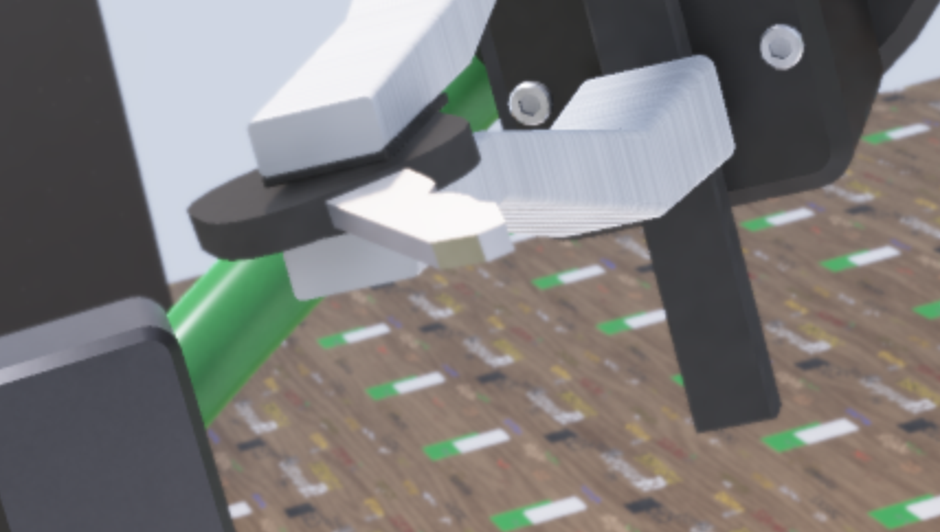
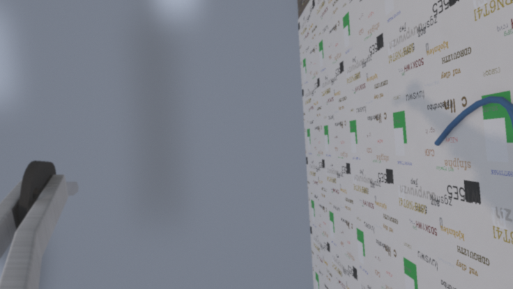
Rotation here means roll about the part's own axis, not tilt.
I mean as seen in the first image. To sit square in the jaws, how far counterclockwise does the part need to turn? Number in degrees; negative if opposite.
-4
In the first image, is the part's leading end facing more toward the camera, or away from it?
toward
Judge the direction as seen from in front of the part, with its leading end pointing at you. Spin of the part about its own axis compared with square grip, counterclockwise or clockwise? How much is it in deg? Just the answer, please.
4° counterclockwise
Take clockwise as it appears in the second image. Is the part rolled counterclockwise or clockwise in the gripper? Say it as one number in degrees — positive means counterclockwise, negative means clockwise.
-4
